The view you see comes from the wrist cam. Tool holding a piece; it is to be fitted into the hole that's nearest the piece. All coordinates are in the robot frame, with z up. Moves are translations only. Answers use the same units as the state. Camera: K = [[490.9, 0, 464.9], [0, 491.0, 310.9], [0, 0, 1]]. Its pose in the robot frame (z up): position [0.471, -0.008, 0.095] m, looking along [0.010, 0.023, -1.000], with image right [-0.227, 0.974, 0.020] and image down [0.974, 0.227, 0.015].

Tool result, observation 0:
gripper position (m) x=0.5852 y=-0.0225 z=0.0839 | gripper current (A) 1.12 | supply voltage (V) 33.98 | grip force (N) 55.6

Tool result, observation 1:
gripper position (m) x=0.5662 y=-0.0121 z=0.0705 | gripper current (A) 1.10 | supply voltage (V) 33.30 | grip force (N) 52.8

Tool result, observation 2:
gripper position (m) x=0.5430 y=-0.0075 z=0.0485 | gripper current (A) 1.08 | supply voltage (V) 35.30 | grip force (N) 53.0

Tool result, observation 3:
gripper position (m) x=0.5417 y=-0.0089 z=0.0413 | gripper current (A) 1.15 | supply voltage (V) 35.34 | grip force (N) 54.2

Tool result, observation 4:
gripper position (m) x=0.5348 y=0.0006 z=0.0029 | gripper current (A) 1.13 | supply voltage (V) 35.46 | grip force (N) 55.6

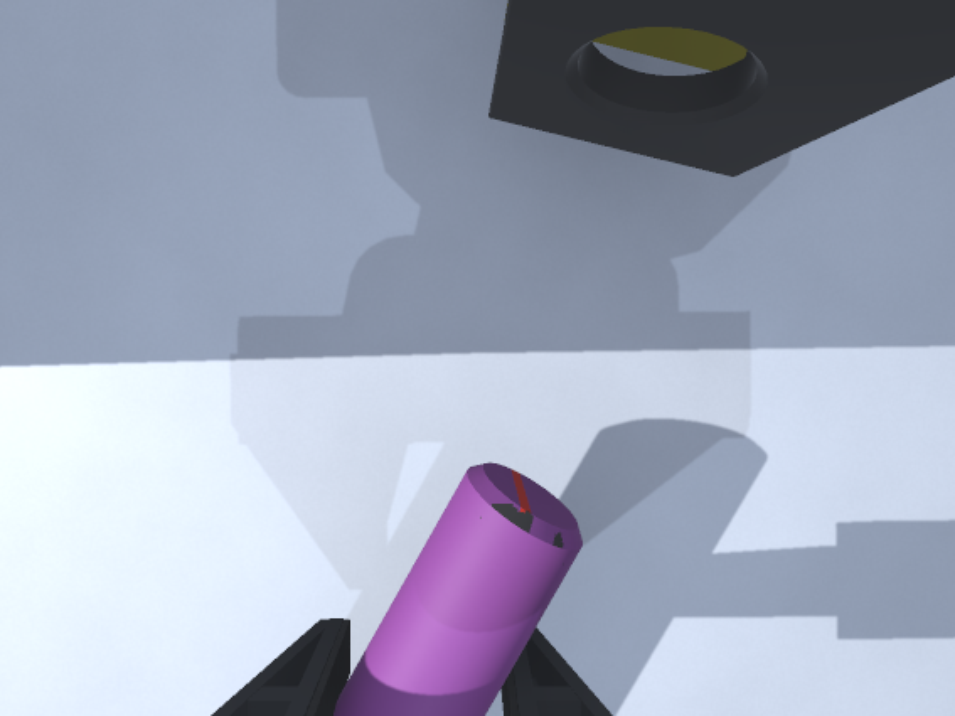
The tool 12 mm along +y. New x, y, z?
x=0.5348 y=0.0126 z=0.0029

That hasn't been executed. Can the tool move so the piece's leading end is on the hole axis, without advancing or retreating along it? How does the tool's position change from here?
x=0.0000 y=0.0013 z=0.0132
